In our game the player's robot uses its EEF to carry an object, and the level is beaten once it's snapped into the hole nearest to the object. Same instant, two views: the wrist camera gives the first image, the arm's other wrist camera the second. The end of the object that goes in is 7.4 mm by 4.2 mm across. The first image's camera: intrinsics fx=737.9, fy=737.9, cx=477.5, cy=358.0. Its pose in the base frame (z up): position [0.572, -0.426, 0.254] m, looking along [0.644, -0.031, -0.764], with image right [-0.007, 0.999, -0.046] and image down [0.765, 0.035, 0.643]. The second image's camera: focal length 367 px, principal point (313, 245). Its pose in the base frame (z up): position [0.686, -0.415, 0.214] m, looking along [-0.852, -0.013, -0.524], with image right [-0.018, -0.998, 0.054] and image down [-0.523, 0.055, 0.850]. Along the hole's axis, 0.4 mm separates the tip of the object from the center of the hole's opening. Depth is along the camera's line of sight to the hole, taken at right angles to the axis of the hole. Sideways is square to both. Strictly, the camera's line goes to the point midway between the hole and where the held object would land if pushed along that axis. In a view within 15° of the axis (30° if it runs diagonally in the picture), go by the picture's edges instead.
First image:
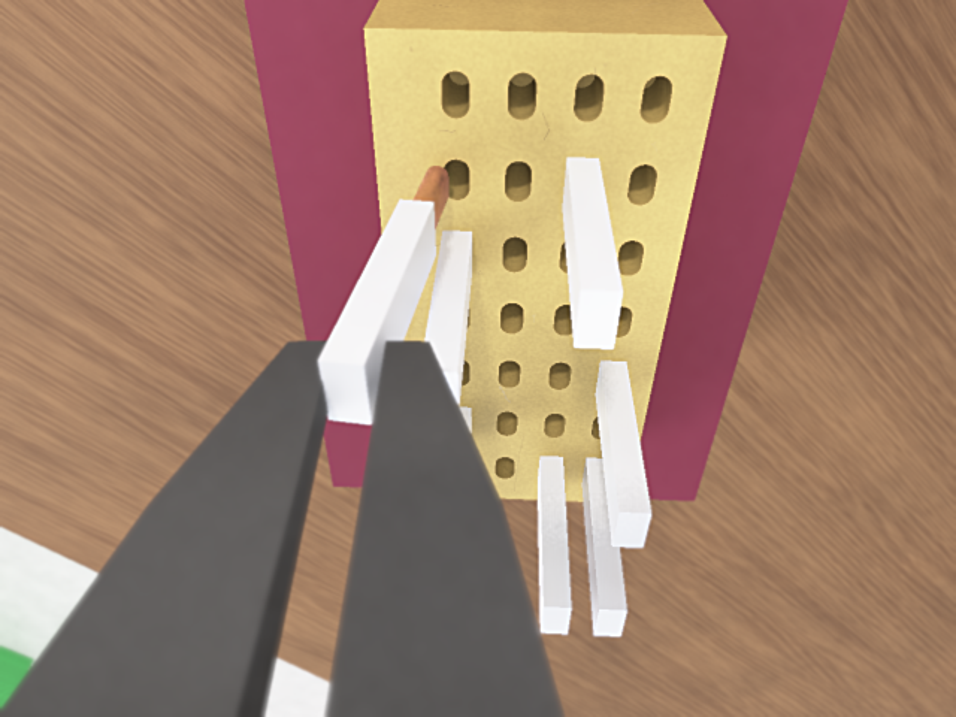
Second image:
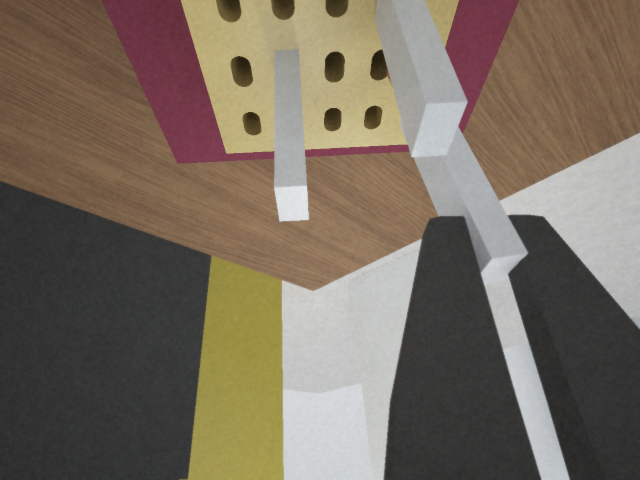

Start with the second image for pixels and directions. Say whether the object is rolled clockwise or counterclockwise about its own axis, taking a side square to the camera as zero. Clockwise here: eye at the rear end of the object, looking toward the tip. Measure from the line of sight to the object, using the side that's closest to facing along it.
Clockwise
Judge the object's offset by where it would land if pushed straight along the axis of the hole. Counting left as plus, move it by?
3.4 mm
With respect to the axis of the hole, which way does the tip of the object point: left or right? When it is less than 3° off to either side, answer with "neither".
Left
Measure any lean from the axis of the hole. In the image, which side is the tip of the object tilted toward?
Left
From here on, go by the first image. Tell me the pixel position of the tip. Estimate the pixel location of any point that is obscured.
(437, 183)
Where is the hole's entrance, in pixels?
(456, 180)
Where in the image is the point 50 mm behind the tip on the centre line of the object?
(360, 360)
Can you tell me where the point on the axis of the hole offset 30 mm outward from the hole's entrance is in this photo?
(442, 272)
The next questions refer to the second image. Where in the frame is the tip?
(395, 63)
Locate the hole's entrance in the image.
(380, 65)
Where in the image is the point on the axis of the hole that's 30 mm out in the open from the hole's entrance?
(403, 156)
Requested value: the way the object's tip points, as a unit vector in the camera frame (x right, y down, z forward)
[-0.17, -0.84, 0.52]
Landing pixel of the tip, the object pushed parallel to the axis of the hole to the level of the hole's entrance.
(395, 62)
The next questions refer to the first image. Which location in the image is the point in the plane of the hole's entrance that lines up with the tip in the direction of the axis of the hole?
(438, 182)
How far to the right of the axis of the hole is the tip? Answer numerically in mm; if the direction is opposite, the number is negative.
-3.2
